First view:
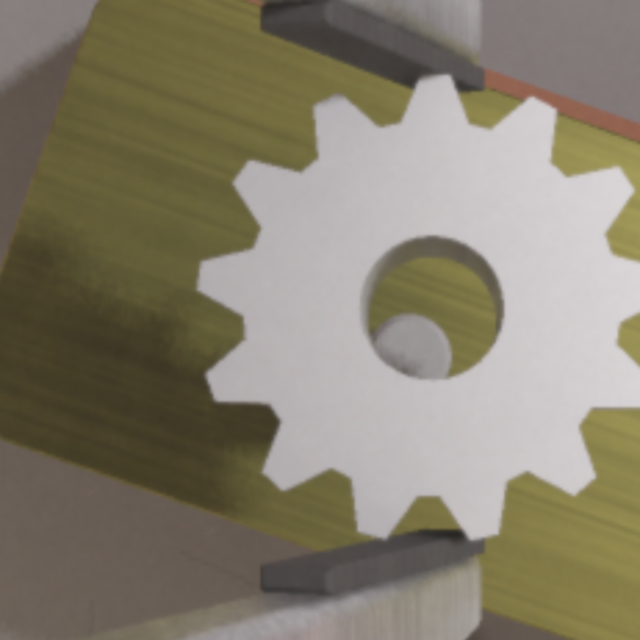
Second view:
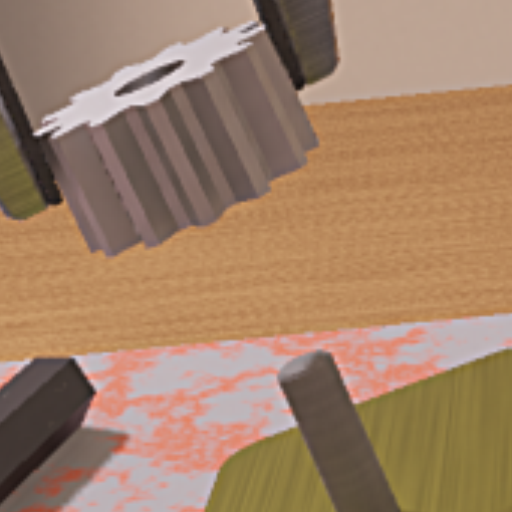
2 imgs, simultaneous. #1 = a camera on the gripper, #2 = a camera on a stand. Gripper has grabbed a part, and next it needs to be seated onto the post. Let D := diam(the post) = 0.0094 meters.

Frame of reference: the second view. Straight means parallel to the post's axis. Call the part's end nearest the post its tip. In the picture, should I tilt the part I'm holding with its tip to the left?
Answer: Yes

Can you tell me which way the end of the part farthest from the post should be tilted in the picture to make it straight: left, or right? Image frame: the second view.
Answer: Right

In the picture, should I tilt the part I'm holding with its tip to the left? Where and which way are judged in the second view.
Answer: Yes

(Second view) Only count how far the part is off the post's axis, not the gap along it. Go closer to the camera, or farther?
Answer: Closer.

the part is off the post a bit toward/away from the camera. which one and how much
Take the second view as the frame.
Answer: away, 1.8 mm

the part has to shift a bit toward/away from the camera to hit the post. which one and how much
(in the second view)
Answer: toward, 1.8 mm

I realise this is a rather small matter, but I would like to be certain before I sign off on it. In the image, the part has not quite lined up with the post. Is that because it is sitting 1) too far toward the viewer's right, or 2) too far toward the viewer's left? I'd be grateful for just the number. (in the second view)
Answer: 2
